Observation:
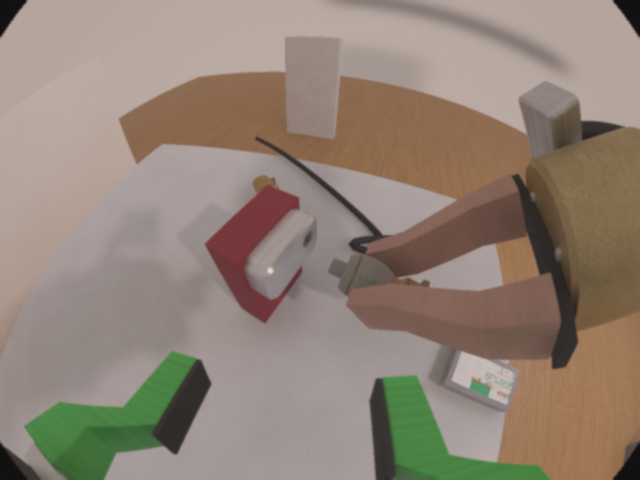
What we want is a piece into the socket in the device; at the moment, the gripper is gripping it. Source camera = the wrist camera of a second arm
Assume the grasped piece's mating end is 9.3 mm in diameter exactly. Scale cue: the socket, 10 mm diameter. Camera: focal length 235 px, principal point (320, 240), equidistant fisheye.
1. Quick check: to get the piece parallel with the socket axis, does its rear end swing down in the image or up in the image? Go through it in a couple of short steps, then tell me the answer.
Tip at (330, 265)
20 mm back along its center line: (364, 279)
If it were straight, that would be at (364, 281)
The difference has a component of 1.3 px up in the image
At about 1.87 px/mm, that's 1.3 / 1.87 = 0.7 mm
Its rear end leans asin(0.7 / 20) = 2° that way, so its tip points down in the image
Final answer: down
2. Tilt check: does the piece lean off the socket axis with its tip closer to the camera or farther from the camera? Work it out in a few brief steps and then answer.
If it were straight, the piece would be seen about 79° from end-on
It's seen about 85° from end-on
Its rear end leans 85 - 79 = 6° farther from the camera, so its tip points closer to the camera
Final answer: closer
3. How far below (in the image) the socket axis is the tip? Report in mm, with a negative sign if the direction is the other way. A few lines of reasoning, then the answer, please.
Tip at (330, 265), socket at (308, 239)
Gap along the axis ≈ 15.4 mm
Pushed straight in, it lands at (306, 253)
Its miss has a component of 13.8 px down in the image
Scale that way ≈ 1.83 px/mm
Offset = 13.8 / 1.83 = 7.5 mm
Final answer: 7.5
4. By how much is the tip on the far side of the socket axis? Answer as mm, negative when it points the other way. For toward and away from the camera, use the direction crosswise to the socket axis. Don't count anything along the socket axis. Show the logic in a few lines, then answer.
Tip at (330, 265), socket at (308, 239)
Gap along the axis ≈ 15.4 mm
Pushed straight in, it lands at (306, 253)
Its miss has a component of 5.1 px farther from the camera
Scale that way ≈ 0.59 px/mm
Offset = 5.1 / 0.59 = 8.6 mm
Final answer: 8.6
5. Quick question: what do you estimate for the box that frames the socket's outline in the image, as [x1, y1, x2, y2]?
[303, 230, 312, 247]
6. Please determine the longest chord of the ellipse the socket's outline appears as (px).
19
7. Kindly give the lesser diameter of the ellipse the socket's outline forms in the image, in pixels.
6
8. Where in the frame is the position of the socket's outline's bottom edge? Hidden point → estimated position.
(304, 247)
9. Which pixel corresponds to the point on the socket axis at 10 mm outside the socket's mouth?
(324, 246)
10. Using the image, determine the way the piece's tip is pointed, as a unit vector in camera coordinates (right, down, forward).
[-0.91, -0.38, 0.17]
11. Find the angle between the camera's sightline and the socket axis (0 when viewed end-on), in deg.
71
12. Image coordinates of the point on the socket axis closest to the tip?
(333, 250)
